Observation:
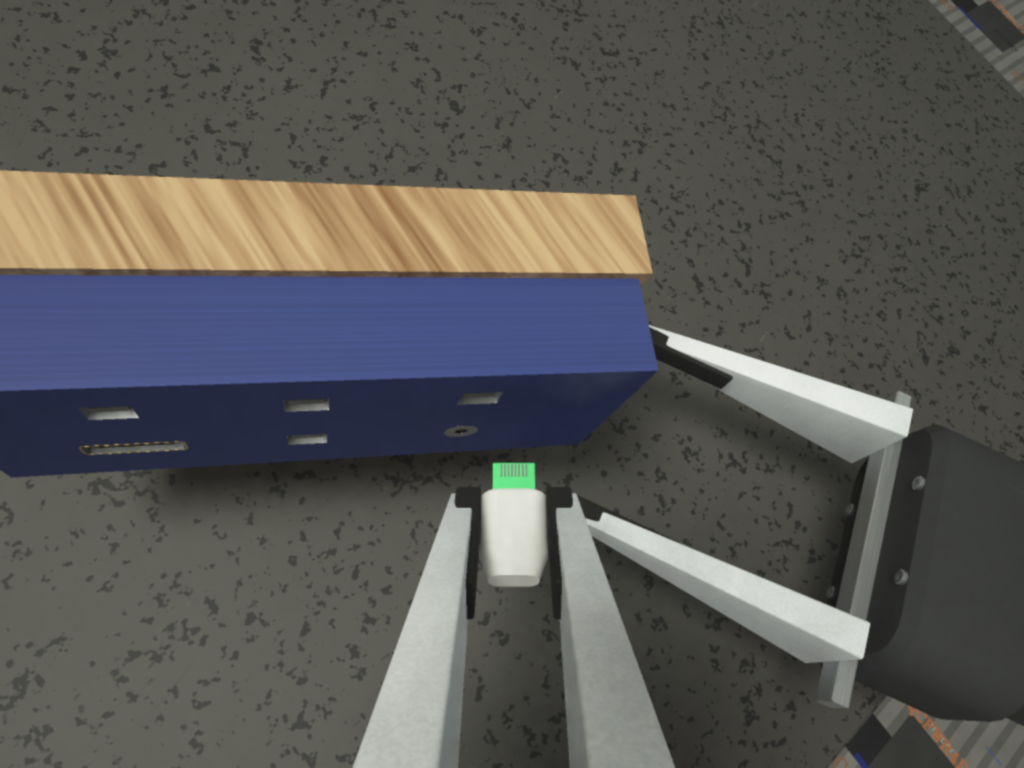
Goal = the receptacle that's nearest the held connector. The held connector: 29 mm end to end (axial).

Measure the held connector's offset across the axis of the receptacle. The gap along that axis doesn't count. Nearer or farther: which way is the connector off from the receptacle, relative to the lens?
Farther
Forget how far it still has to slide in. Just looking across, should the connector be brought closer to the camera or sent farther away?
closer
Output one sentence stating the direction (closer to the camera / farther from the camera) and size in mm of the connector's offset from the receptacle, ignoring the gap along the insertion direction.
The connector is 3.5 mm farther from the camera.
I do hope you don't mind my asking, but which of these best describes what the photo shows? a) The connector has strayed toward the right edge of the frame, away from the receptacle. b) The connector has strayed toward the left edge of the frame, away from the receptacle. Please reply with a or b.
a
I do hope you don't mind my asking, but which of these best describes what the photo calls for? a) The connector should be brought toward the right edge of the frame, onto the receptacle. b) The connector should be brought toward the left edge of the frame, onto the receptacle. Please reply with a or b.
b
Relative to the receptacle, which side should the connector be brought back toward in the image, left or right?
Left
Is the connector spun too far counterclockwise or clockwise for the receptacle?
Counterclockwise
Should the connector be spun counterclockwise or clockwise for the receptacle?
Clockwise
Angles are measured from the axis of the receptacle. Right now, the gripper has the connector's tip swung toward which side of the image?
Right
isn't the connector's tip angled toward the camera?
no
